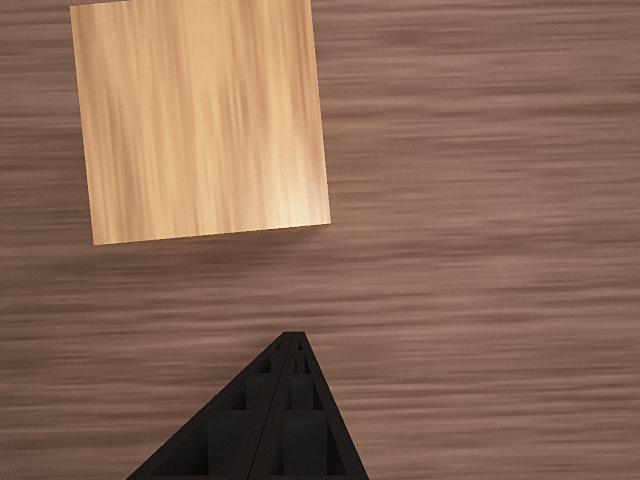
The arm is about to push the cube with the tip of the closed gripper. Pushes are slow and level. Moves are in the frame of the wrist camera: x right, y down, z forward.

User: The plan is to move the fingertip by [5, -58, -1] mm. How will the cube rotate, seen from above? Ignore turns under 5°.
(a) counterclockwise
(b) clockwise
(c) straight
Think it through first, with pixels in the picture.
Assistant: The push goes from [294, 348] to [308, 188].
In the picture, it goes mostly up.
The center of mass is at [232, 147]. Projected to the push's height, it's at [248, 162].
The push's line passes right of the center of mass.
Pushing up, right of the center of mass, turns it counterclockwise.
Answer: a
